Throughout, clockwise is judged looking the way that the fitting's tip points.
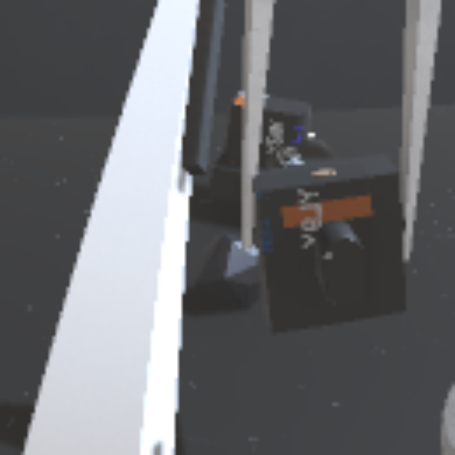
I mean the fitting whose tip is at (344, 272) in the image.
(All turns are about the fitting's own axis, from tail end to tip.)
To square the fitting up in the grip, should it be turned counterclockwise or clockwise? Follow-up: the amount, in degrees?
Counterclockwise, 14 degrees
